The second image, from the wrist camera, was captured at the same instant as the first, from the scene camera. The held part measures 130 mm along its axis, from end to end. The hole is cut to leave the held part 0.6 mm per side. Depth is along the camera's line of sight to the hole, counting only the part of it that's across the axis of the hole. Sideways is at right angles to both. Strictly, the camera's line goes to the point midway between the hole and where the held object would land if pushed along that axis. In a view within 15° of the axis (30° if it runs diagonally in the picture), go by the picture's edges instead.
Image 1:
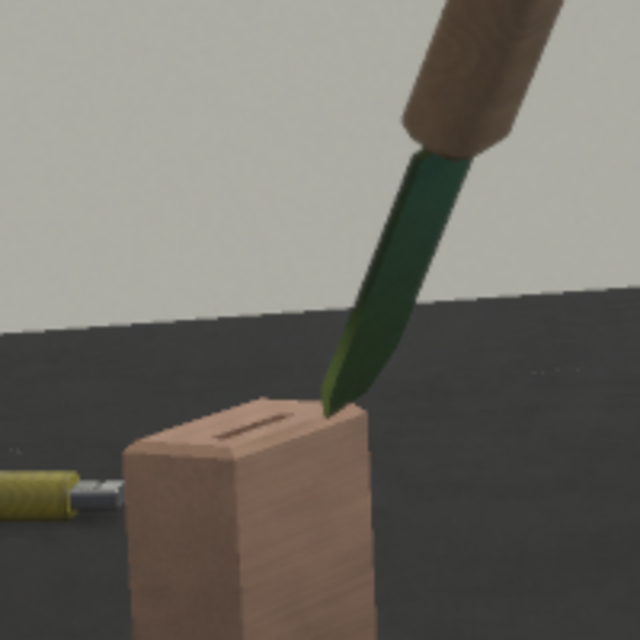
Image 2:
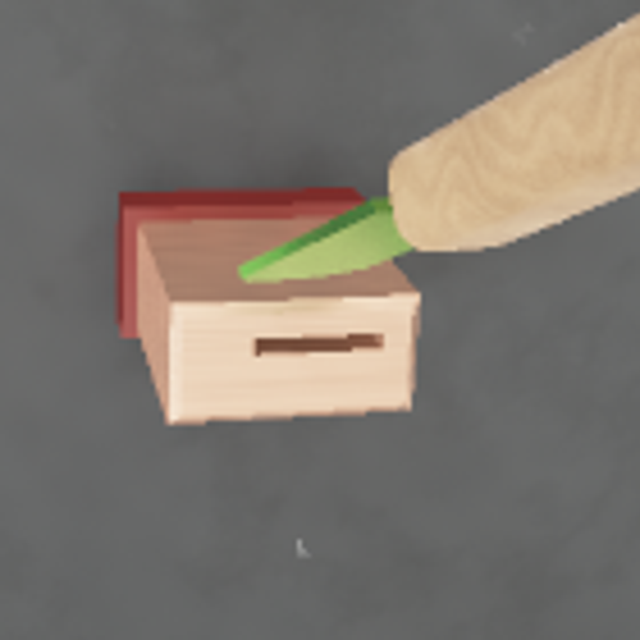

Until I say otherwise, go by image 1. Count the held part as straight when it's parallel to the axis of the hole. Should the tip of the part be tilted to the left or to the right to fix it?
The tip should be tilted to the right.
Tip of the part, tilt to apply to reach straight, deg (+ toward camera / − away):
26°
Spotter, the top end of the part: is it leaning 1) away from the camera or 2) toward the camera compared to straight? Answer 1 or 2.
2
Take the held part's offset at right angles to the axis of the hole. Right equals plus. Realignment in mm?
-15.7 mm
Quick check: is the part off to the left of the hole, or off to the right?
It's off to the right.
